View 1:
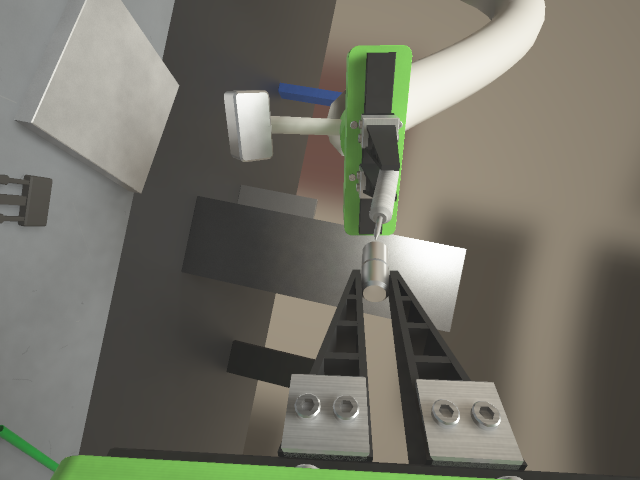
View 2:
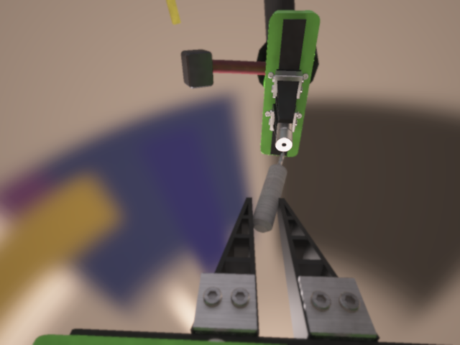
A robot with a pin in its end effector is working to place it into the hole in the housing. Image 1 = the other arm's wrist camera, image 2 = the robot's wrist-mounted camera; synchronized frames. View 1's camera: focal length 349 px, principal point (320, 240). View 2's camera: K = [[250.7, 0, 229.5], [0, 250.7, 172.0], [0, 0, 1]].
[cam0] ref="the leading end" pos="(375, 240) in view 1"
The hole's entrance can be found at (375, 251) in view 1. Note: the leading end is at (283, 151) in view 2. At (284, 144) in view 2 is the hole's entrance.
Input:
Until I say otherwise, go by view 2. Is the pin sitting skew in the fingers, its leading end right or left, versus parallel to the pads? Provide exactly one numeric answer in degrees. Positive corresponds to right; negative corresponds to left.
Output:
16.9

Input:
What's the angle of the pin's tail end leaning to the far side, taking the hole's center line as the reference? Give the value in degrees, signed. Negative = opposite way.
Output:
6.0

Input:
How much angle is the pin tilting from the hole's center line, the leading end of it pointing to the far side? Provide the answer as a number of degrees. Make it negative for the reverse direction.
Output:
-6.0

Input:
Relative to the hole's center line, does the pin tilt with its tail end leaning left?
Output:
Yes
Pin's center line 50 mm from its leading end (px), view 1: (388, 173)
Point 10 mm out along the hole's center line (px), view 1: (375, 236)
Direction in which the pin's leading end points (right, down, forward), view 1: [-0.25, 0.68, -0.69]
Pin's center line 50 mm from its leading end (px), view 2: (262, 222)
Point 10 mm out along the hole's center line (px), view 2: (283, 154)
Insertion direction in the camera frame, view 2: [0.18, -0.64, 0.75]
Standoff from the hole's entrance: 0.7 cm
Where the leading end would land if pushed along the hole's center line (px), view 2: (283, 144)
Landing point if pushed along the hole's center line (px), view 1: (375, 251)
